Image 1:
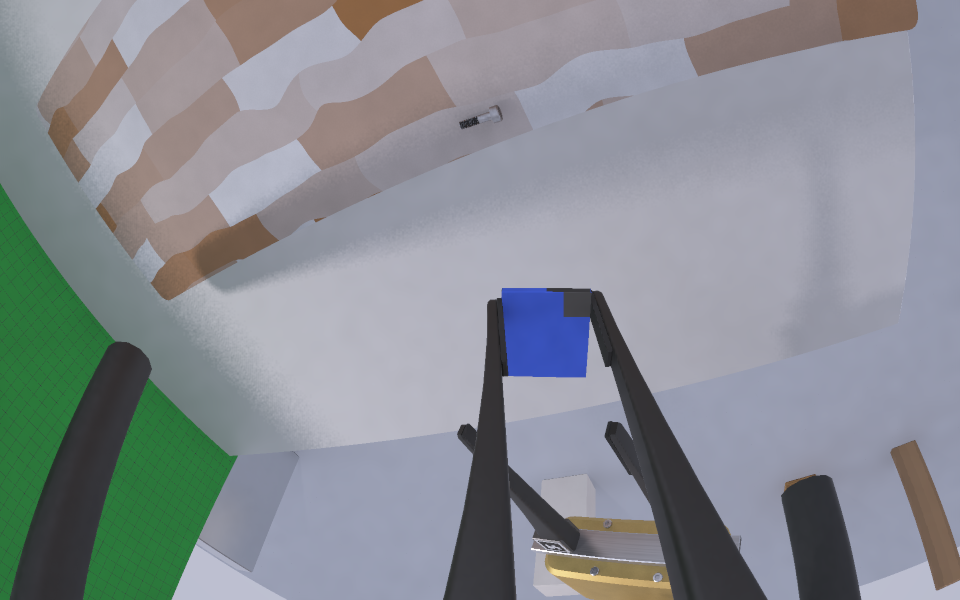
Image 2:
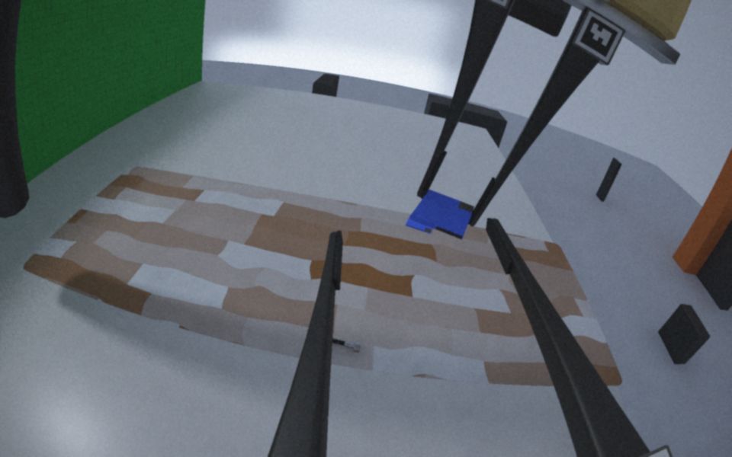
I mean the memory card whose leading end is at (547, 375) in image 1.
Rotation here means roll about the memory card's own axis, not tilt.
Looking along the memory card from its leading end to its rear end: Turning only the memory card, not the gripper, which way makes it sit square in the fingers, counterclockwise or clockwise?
clockwise
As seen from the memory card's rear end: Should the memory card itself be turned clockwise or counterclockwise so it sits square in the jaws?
counterclockwise
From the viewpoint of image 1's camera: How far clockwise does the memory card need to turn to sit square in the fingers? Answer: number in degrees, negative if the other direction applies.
-9
